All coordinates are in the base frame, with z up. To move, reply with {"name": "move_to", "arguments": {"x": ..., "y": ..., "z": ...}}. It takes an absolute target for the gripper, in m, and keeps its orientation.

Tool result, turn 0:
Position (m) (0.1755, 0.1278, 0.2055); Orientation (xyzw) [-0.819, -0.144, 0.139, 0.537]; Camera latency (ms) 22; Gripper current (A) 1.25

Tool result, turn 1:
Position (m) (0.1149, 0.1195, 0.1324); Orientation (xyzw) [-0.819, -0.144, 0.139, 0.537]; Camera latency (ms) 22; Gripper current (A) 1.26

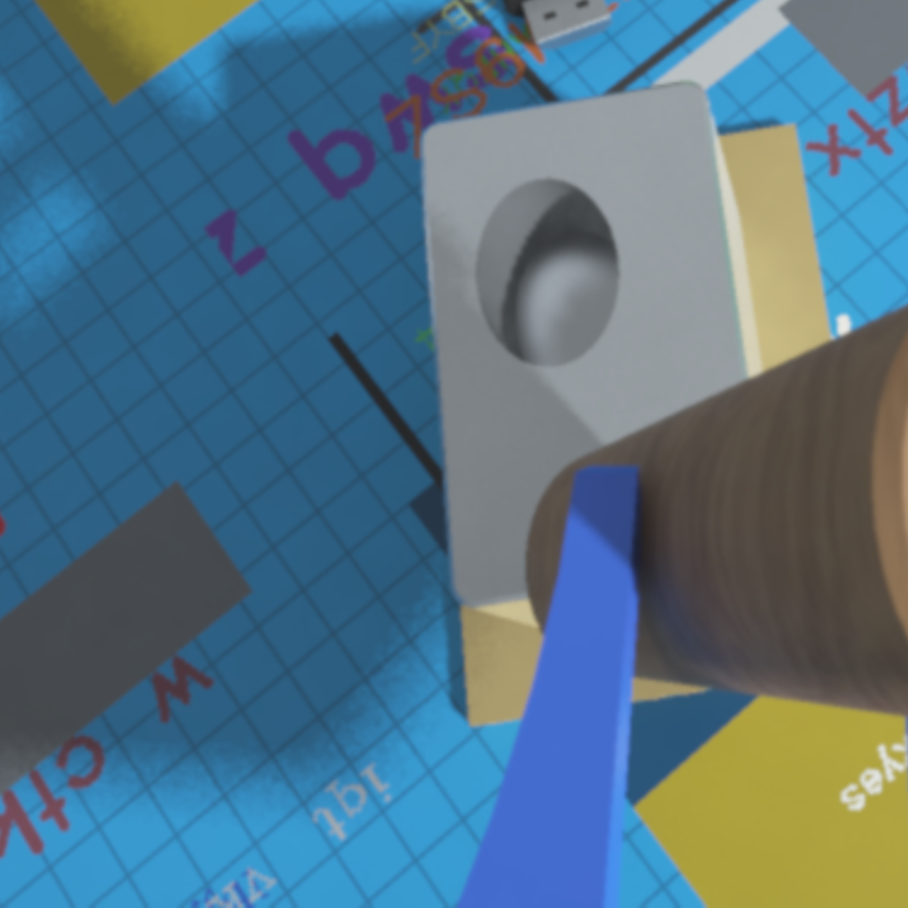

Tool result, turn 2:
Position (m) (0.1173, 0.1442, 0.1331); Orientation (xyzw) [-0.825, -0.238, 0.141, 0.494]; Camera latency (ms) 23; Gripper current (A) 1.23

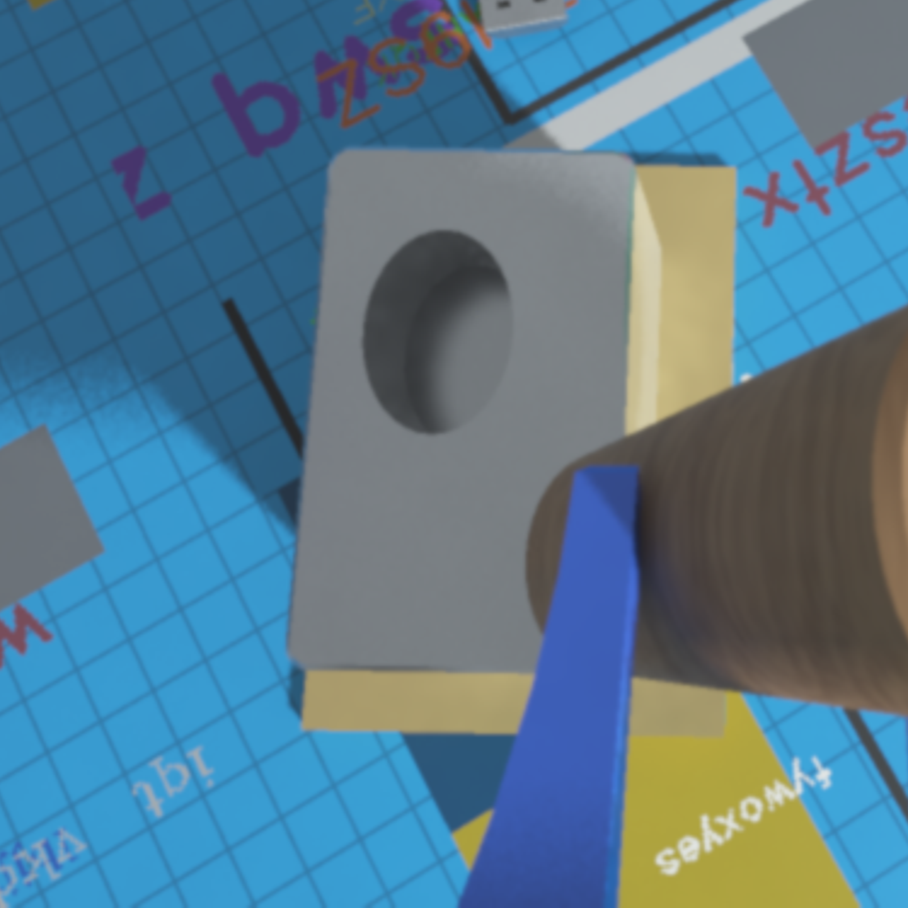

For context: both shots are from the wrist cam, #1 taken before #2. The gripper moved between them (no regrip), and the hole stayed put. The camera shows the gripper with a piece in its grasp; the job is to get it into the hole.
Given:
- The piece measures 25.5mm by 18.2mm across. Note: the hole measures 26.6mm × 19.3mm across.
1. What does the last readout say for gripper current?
1.23 A

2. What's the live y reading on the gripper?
0.1442 m

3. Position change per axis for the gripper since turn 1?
(0.0024, 0.0247, 0.0007)
